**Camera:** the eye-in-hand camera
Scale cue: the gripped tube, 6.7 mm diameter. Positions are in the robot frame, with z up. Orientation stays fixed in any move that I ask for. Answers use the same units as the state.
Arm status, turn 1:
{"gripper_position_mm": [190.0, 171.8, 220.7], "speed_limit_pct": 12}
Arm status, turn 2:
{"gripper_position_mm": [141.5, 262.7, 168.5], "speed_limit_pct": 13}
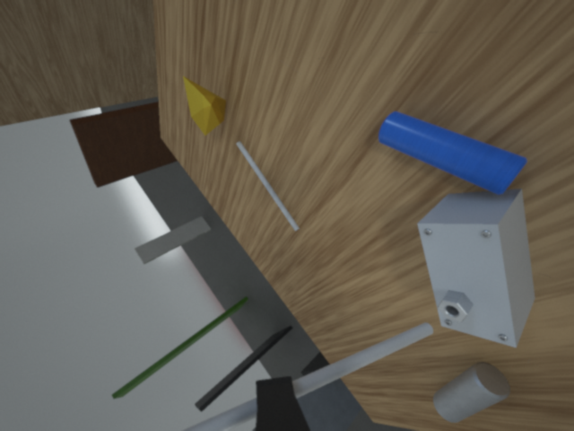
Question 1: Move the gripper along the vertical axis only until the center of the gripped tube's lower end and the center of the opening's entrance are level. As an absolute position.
[141.5, 262.7, 147.7]
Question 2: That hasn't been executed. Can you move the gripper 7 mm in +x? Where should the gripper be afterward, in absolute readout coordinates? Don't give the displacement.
[148.5, 262.7, 168.5]
